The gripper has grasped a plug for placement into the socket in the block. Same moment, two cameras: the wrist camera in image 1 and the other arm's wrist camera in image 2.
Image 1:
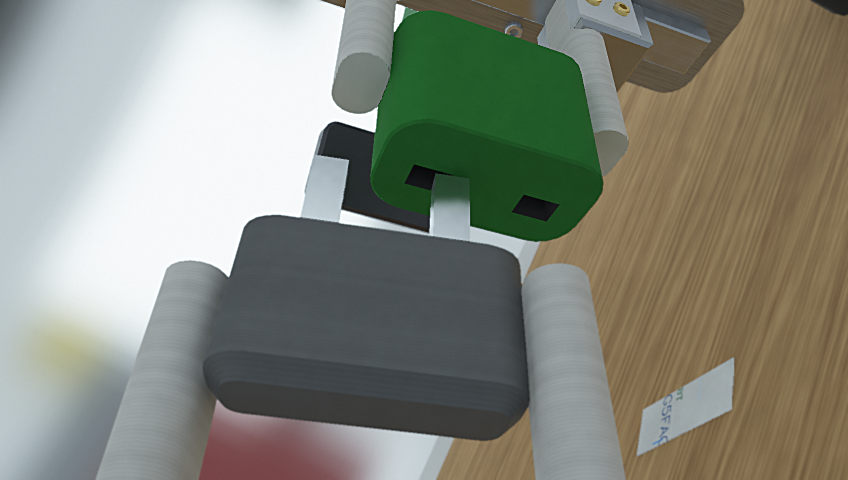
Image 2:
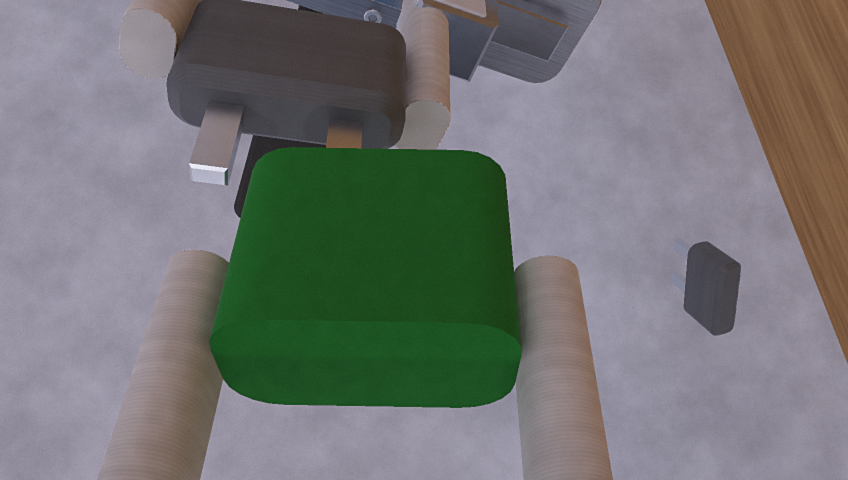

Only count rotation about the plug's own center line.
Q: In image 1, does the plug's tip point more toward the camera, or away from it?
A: away
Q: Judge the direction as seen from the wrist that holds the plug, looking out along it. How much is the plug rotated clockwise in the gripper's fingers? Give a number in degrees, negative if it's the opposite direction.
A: 10
